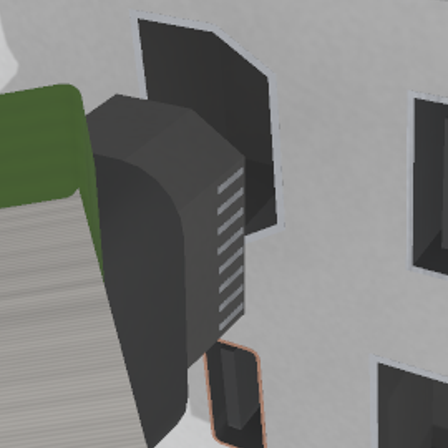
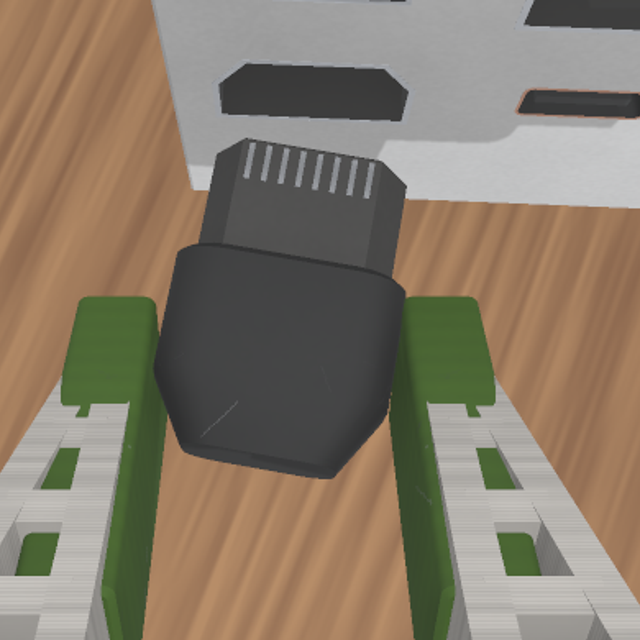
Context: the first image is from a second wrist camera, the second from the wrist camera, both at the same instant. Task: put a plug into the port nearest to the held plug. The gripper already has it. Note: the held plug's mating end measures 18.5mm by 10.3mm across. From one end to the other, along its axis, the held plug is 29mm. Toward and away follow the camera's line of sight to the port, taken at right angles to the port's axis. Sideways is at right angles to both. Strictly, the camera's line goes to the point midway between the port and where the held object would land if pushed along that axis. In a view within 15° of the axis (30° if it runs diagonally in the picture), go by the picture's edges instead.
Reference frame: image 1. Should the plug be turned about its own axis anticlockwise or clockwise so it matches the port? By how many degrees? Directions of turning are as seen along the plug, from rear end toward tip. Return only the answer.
0°
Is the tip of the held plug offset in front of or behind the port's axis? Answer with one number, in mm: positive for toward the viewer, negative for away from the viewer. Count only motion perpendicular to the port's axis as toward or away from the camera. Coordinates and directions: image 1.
+2.3
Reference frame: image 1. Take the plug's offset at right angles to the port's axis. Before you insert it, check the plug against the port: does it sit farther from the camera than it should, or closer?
Closer
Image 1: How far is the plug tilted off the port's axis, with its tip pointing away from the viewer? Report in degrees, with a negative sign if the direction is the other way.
+7
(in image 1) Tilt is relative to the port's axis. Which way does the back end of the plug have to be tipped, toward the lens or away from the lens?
Away from the lens
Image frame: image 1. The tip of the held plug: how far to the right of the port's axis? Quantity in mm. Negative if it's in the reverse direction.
+2.9
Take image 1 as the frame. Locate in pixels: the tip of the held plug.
x=183, y=220
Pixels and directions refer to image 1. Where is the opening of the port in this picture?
x=210, y=139
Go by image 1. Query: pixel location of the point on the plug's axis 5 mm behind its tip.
x=147, y=251
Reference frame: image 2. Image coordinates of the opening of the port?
x=313, y=93
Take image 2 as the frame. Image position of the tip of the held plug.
x=311, y=172
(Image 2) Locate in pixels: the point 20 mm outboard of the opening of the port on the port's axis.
x=305, y=281
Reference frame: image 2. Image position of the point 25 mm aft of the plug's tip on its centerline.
x=264, y=422
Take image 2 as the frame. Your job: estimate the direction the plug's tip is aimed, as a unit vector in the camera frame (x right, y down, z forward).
[0.18, -0.96, 0.21]
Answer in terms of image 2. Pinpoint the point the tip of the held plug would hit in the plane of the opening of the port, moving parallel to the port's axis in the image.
x=315, y=75
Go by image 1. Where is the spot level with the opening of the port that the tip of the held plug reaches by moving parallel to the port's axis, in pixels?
x=252, y=149
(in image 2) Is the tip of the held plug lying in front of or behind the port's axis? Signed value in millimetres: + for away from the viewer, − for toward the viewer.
-3.7
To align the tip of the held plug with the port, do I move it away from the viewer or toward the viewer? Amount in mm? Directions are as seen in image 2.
Away, 3.7 mm
